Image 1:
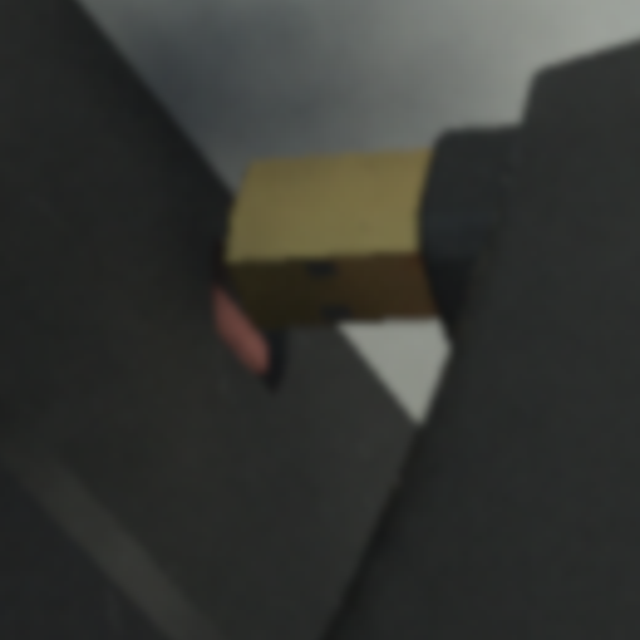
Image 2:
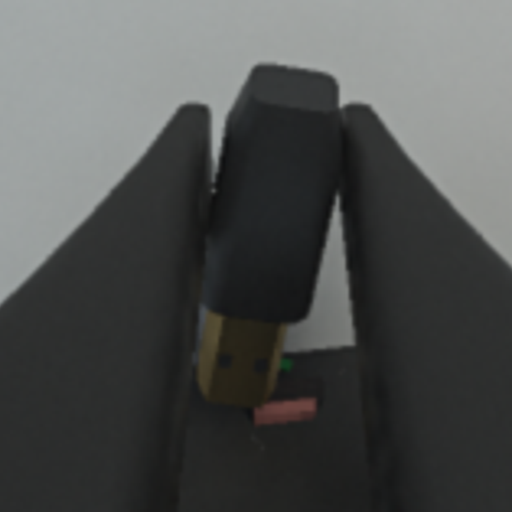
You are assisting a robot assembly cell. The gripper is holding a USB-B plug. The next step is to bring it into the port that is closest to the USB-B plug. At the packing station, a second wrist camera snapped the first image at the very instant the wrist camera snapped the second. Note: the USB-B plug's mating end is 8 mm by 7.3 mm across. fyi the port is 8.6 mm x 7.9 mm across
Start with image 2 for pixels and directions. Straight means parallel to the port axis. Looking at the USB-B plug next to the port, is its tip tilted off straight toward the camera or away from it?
Its tip is tilted off away from the camera.

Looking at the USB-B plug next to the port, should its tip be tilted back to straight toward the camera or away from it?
Its tip should be tilted back toward the camera.

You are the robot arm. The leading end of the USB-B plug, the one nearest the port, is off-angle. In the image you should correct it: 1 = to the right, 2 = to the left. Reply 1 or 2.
1

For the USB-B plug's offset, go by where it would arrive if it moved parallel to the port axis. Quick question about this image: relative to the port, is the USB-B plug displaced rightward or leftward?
It's displaced leftward.
